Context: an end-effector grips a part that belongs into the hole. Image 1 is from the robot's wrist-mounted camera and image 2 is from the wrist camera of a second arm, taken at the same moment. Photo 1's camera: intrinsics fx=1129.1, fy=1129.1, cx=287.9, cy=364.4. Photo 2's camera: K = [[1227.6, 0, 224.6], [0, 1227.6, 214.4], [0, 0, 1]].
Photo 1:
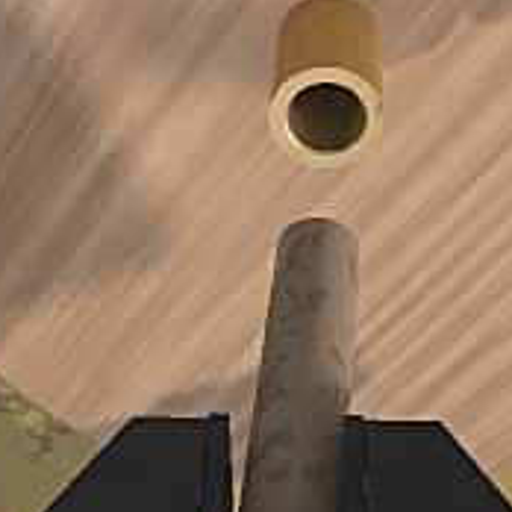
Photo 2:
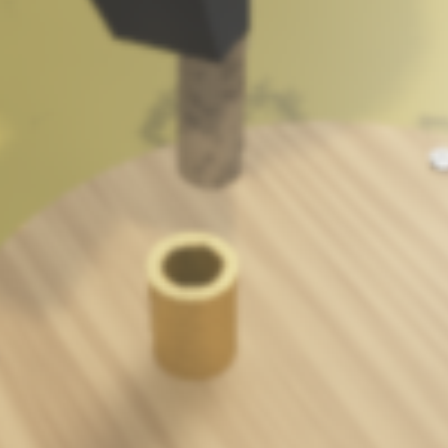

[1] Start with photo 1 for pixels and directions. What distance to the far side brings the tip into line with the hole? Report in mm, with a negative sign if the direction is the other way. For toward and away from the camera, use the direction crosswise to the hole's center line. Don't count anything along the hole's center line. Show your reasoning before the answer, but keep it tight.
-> Photo 1: tip at (319, 242), hole at (326, 119)
Photo 2: tip at (209, 173), hole at (192, 265)
Let g be the gap along the axis, d the offset away from photo 1's camera, and s the offset to the right in photo 1
s ≈ -0.1 mm
In photo 1 it looks 11.5 mm out along the axis: 0.52 g + 0.86 d = 11.5
In photo 2 it looks 11.0 mm out along the axis: 0.69 g - 0.34 d + 0.64 s = 11.0
Solving: g = 17.4 mm, d = 2.8 mm
So: -2.8
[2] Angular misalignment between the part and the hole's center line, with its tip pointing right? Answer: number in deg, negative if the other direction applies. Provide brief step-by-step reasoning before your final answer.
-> Tip at (319, 242)
20 mm back along its center line: (302, 396)
If it were straight, that would be at (312, 389)
The difference has a component of 9.3 px left
At about 12.05 px/mm, that's 9.3 / 12.05 = 0.8 mm
Its rear end leans asin(0.8 / 20) = 2° that way, so its tip points right
So: +2
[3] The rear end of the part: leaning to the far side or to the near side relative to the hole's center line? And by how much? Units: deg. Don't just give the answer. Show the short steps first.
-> If it were straight, the part would be seen about 37° from end-on
It's seen about 40° from end-on
Its rear end leans 40 - 37 = 3° to the far side, so its tip points to the near side
So: far side, 3°
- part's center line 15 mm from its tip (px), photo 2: (211, 78)
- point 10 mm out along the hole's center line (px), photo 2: (190, 210)
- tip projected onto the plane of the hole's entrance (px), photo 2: (211, 272)
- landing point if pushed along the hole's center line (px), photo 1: (323, 143)
